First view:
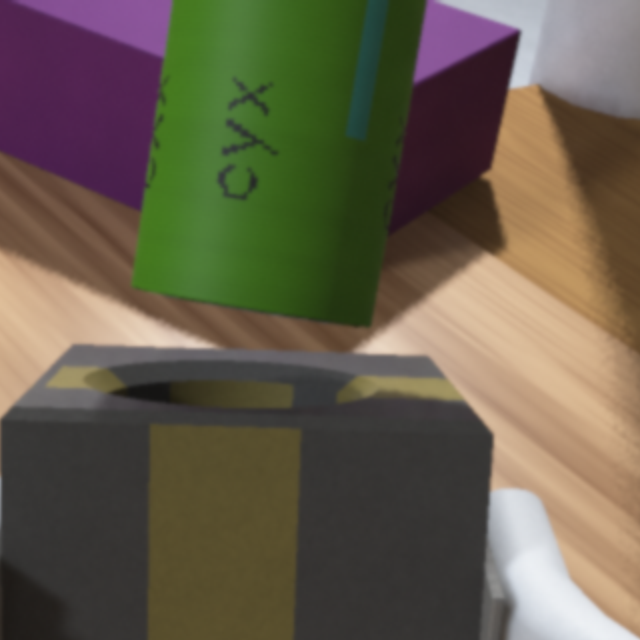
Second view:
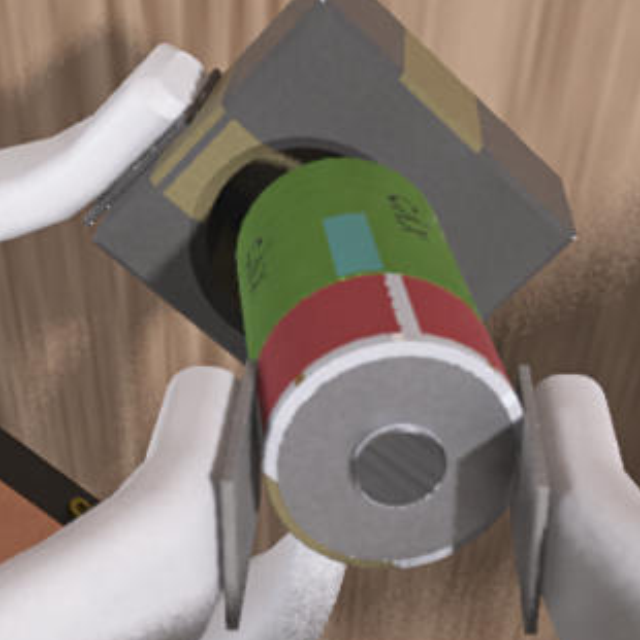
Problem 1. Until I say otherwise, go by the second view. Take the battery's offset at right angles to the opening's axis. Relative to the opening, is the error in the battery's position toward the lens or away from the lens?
Toward the lens

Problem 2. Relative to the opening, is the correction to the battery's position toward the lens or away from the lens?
Away from the lens

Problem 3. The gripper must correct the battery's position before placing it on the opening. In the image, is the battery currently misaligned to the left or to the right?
To the right

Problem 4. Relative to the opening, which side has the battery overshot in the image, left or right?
Right

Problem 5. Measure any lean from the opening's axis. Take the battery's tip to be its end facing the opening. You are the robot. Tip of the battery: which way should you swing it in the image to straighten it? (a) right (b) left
a

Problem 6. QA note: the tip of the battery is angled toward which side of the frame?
Left

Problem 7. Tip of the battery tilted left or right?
Left
